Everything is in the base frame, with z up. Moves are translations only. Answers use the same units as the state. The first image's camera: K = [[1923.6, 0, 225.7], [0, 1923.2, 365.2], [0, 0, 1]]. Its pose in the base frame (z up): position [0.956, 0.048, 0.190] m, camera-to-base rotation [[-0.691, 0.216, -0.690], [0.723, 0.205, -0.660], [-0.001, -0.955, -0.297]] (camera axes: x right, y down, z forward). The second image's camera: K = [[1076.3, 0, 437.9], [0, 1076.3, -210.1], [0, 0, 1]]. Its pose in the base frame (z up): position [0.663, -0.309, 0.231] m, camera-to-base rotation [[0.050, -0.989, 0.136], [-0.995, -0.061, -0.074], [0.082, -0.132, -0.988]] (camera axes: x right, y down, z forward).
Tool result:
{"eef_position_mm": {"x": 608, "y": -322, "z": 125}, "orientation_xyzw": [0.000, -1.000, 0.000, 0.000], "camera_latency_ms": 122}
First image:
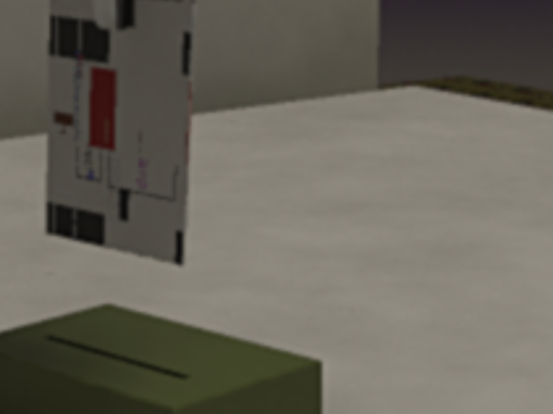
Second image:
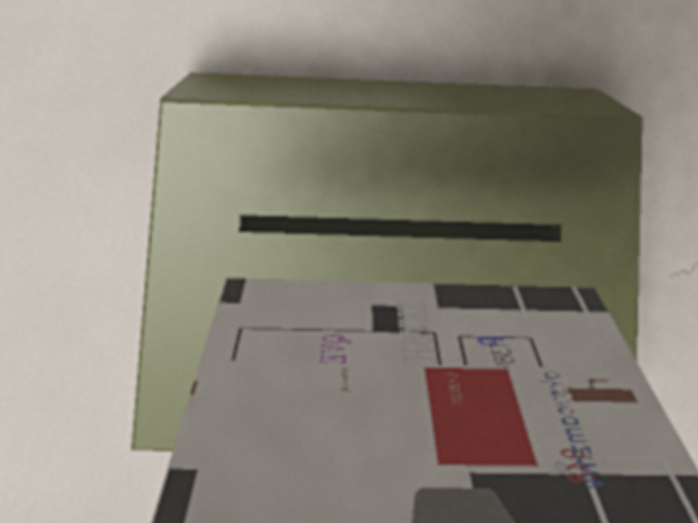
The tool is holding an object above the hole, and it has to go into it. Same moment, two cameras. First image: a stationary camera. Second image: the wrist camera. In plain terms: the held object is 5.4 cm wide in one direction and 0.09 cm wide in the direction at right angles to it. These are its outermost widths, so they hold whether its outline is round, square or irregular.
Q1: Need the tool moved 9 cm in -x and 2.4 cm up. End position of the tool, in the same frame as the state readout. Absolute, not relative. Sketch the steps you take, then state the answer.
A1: Now at {"x": 608, "y": -322, "z": 125}
Move by {"x": -90, "y": 0, "z": 24}
x: 608 - 90 = 518
y: -322 + 0 = -322
z: 125 + 24 = 149
Answer: {"x": 518, "y": -322, "z": 149}

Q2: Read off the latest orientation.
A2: [0.000, -1.000, 0.000, 0.000]
